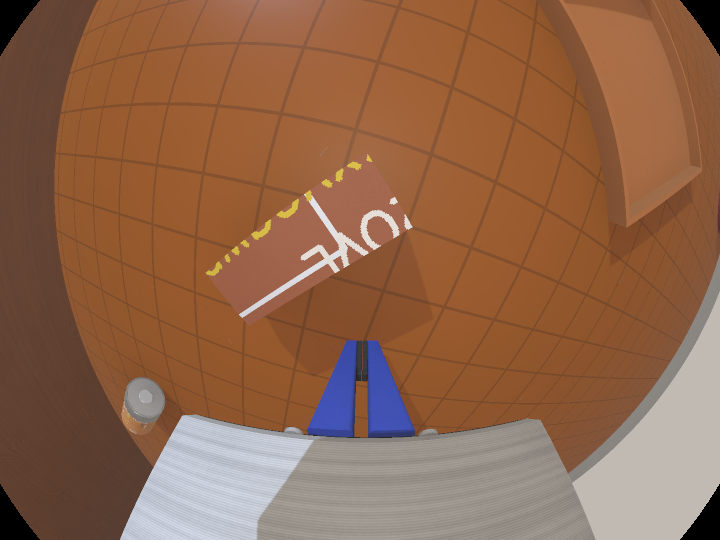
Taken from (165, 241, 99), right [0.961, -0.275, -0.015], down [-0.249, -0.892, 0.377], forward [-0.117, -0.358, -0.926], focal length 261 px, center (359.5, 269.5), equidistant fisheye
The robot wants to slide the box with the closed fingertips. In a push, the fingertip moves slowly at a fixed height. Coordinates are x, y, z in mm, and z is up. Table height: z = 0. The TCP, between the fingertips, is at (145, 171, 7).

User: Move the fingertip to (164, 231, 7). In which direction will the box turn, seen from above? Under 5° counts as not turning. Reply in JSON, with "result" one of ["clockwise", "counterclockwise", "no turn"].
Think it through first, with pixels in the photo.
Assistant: The push goes from (362, 344) to (368, 198).
In the photo, it goes mostly up.
The center of mass is at (304, 240). Projected to the push's height, it's at (307, 236).
The push's line passes right of the center of mass.
Pushing up, right of the center of mass, turns it counterclockwise.
Answer: {"result": "counterclockwise"}
